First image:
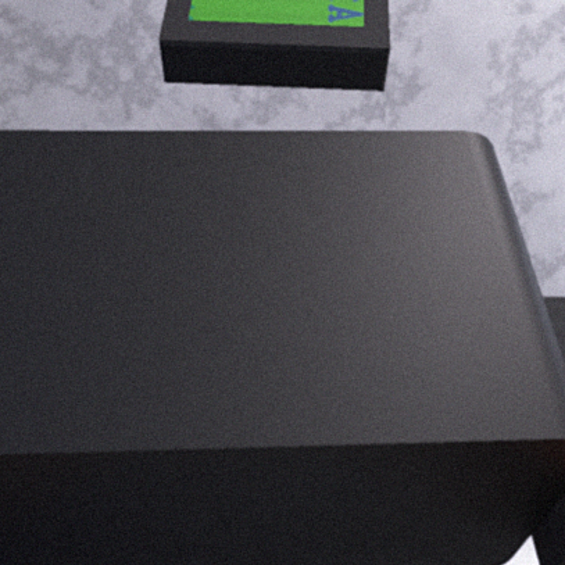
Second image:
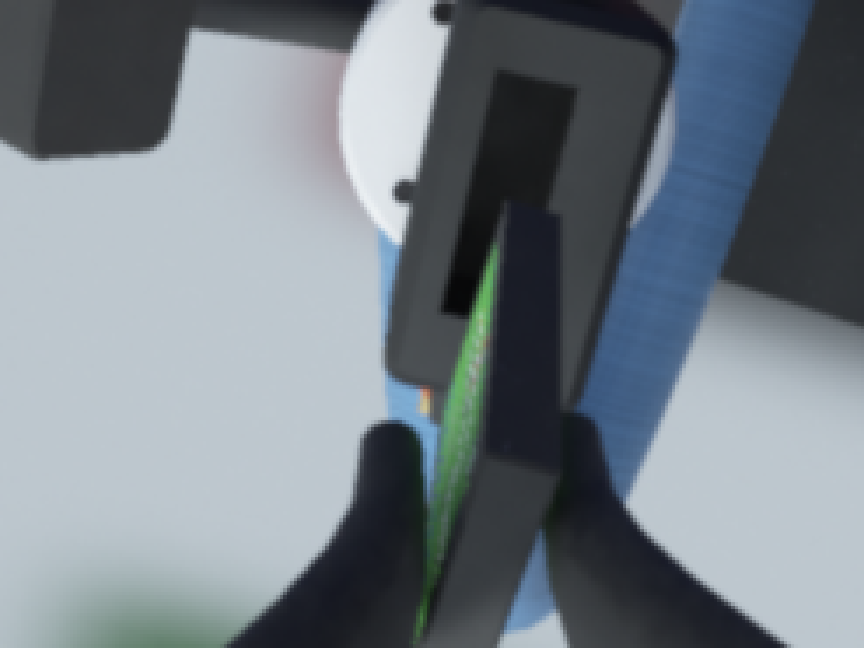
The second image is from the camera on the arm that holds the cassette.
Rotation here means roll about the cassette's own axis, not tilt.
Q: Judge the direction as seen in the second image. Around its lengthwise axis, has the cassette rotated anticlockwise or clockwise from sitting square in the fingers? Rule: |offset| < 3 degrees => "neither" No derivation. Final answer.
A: Clockwise
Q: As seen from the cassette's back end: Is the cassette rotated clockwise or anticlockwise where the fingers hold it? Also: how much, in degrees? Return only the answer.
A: 18 degrees clockwise
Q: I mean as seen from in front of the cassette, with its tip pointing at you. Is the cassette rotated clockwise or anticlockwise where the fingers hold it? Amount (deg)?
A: 18 degrees anticlockwise
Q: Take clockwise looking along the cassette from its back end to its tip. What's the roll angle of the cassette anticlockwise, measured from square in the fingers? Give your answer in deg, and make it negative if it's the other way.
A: -18
